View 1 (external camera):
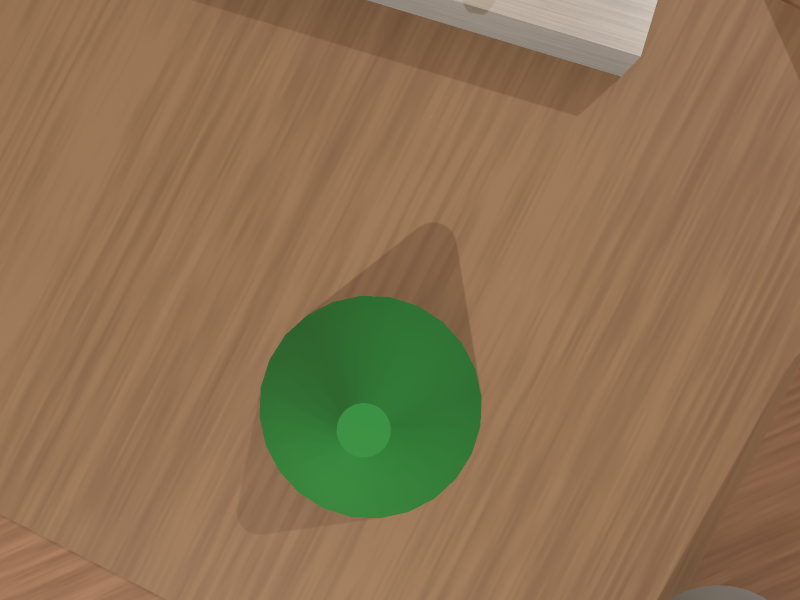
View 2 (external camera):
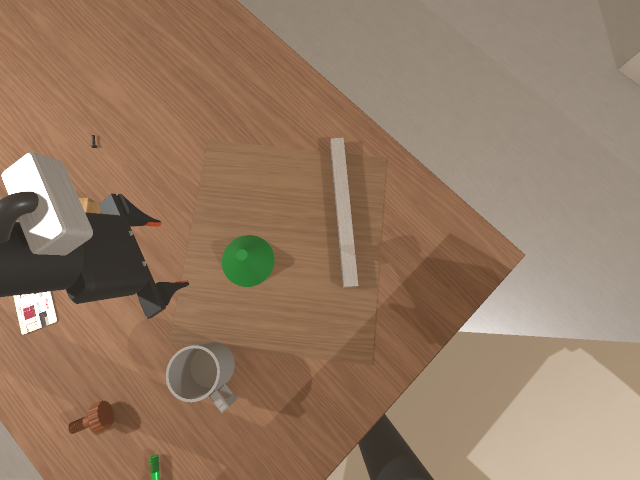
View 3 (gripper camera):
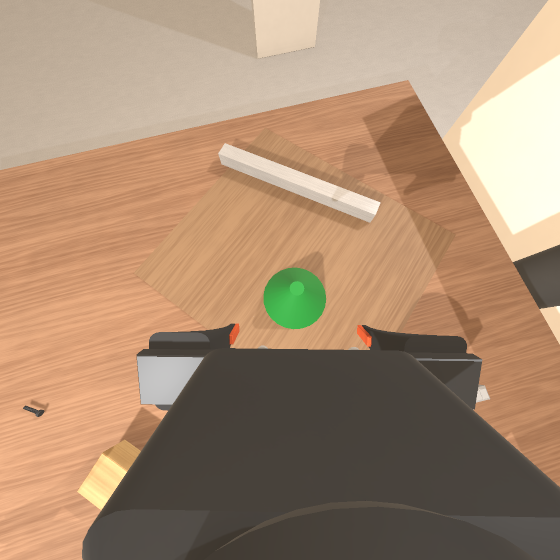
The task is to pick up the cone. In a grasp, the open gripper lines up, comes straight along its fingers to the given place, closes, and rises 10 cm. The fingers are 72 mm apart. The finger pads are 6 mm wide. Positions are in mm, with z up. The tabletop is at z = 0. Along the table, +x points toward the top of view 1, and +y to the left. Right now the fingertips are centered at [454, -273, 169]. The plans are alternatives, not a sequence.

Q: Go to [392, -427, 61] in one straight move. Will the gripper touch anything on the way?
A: Yes.

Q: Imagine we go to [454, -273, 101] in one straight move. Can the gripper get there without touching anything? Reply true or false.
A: true

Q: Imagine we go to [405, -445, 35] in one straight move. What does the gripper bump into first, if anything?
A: The mug
